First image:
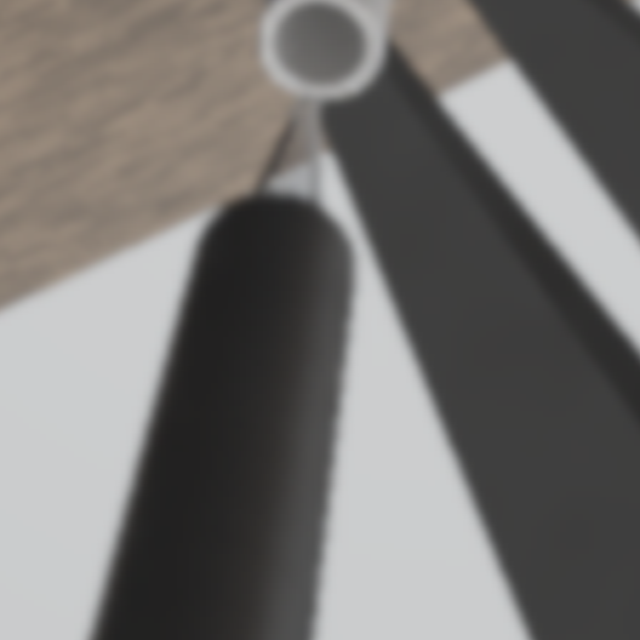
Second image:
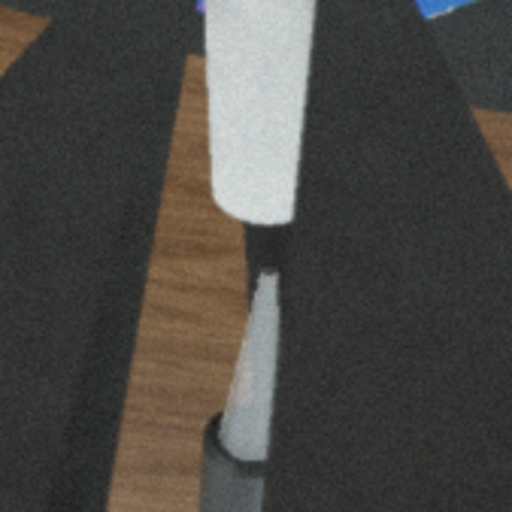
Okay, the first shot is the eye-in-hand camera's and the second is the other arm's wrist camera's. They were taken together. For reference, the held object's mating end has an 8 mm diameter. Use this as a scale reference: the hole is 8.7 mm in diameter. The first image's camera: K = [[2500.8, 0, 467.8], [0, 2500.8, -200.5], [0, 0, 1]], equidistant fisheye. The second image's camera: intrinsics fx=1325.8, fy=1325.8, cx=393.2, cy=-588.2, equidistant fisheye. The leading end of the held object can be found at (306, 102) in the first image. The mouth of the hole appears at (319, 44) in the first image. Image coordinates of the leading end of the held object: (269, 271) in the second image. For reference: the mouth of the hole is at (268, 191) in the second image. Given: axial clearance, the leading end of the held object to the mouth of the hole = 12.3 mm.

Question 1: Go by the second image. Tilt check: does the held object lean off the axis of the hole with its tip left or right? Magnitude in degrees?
4.8 degrees right
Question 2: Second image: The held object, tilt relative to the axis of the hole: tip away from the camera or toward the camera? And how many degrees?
4.6 degrees toward
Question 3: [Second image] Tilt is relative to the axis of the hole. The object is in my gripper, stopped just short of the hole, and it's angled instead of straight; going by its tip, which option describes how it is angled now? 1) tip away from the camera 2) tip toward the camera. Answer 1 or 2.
2
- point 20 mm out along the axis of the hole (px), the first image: (298, 146)
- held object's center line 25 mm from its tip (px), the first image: (284, 215)
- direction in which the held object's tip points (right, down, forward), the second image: [0.12, -0.98, -0.18]
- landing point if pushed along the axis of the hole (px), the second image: (266, 190)
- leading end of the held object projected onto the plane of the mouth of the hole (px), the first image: (319, 42)
